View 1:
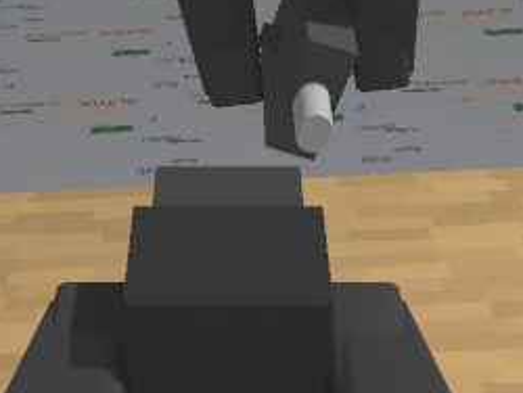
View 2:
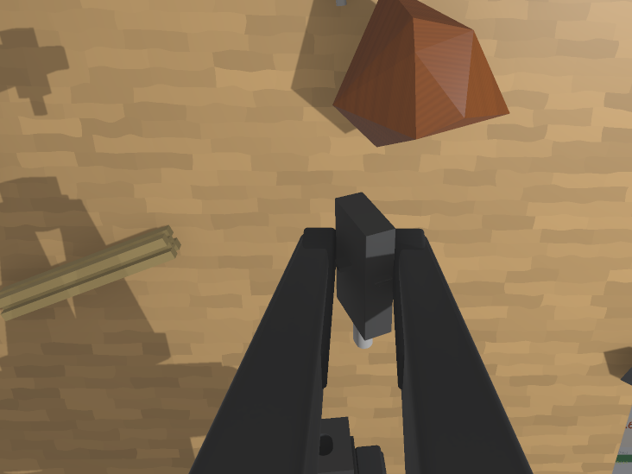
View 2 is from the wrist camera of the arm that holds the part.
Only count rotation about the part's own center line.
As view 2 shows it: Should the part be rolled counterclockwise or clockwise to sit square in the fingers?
Clockwise

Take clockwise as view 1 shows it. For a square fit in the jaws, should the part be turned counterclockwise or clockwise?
Counterclockwise

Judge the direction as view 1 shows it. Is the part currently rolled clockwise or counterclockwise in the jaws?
Clockwise

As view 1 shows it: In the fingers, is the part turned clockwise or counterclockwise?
Clockwise
